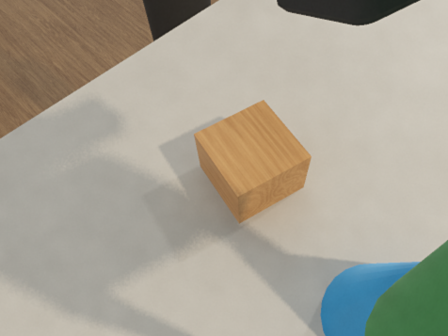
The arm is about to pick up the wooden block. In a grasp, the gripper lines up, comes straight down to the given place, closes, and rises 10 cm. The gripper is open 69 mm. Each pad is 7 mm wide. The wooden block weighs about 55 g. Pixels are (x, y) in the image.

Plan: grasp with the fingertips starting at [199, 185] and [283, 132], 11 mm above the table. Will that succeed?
Yes.
